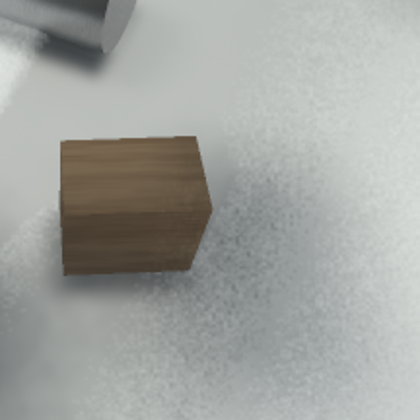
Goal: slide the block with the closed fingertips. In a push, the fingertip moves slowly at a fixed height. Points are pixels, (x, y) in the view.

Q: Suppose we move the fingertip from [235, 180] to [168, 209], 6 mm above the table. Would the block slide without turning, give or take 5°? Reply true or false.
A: true
